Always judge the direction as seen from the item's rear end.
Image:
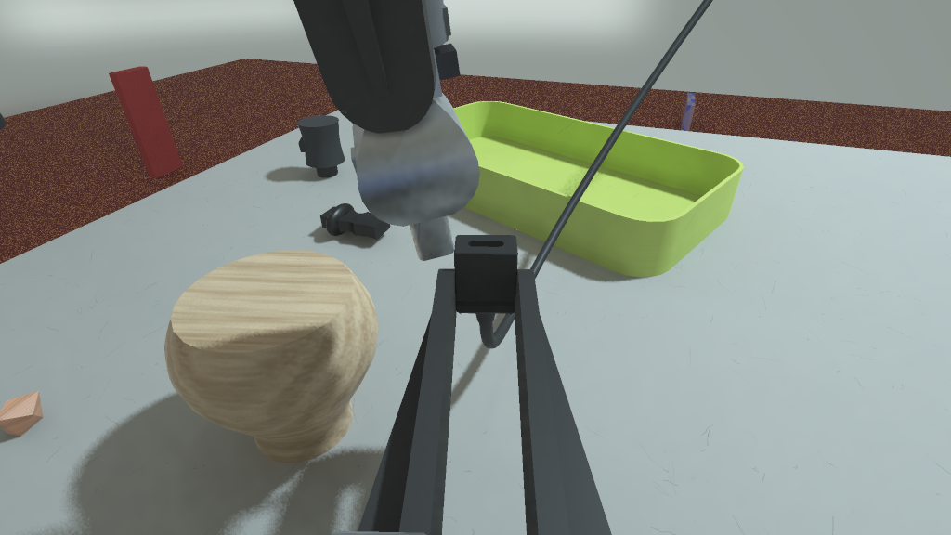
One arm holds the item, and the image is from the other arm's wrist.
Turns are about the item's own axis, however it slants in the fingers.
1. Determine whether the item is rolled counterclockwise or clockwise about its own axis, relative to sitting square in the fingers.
counterclockwise
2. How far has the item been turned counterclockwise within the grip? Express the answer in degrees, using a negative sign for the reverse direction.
14
